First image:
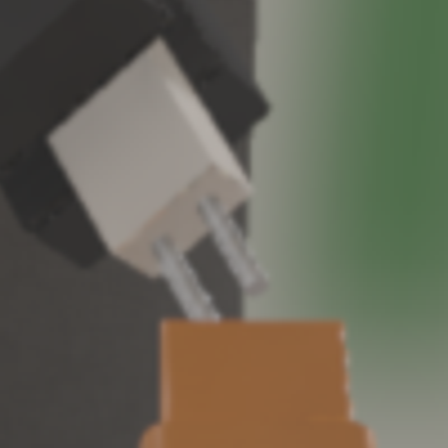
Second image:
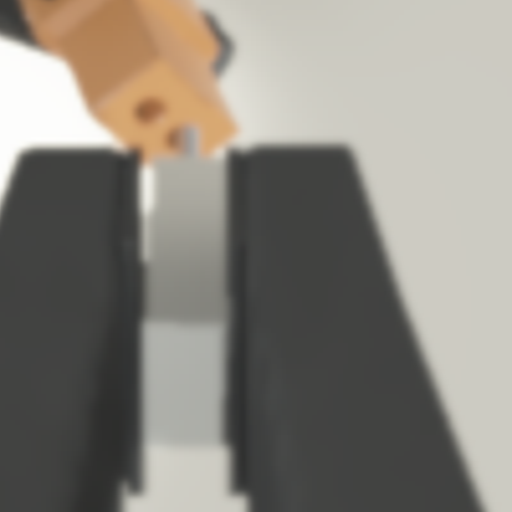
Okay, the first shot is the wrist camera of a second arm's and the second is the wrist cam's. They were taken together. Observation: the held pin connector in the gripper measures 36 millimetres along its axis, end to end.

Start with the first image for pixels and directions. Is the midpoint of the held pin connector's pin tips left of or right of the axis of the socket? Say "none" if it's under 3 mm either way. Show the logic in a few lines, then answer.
Tip at (233, 308), socket at (250, 356)
Gap along the axis ≈ 6.3 mm
Pushed straight in, it lands at (236, 366)
Its miss has a component of 14.4 px left
Scale that way ≈ 12.97 px/mm
Offset = 14.4 / 12.97 = 1.1 mm
Final answer: none
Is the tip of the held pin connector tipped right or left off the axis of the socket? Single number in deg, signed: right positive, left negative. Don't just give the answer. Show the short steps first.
Tip at (233, 308)
20 mm back along its center line: (134, 138)
If it were straight, that would be at (225, 140)
The difference has a component of 90.6 px left
At about 11.9 px/mm, that's 90.6 / 11.9 = 7.6 mm
Its back end leans asin(7.6 / 20) = 22° that way, so its tip points right
Final answer: 22
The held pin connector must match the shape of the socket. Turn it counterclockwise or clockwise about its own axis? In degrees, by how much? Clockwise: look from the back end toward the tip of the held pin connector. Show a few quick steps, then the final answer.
Across its tip, its midline runs from (201, 336) to (266, 280)
Matched to the socket, that would run from (193, 321) to (273, 295)
So it's rolled about 39° clockwise
Final answer: counterclockwise, 39°
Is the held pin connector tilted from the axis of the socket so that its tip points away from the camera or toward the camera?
away
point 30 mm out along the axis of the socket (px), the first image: (237, 102)
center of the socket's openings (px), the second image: (165, 125)
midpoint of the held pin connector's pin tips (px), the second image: (188, 159)
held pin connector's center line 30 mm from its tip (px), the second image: (185, 343)
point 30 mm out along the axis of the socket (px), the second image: (270, 363)
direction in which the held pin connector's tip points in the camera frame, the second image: [0.00, -0.53, 0.85]
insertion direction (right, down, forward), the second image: [-0.30, -0.71, 0.64]
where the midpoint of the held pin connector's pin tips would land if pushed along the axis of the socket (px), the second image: (167, 113)
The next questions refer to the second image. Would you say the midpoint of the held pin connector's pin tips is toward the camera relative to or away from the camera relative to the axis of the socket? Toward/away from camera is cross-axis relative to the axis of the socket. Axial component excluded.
toward
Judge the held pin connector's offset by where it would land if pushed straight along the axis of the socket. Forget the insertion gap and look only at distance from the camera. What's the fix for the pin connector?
Move it away from the camera.
